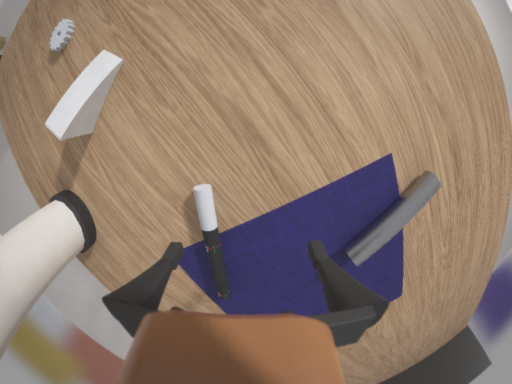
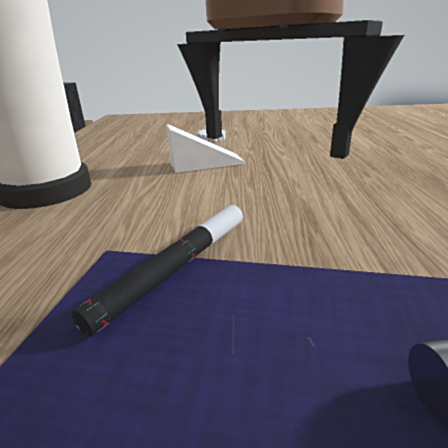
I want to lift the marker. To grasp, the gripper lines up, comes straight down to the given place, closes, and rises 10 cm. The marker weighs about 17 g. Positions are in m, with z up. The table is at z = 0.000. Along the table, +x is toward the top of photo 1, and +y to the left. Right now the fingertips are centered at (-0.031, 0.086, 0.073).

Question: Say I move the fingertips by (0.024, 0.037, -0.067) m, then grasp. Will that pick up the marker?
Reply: No

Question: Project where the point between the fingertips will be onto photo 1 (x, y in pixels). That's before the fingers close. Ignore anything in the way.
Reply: (205, 177)

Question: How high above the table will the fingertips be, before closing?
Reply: 0.006 m

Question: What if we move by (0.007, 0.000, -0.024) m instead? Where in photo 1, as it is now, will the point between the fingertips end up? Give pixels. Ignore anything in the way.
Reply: (245, 219)

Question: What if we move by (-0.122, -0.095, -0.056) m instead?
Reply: (328, 295)
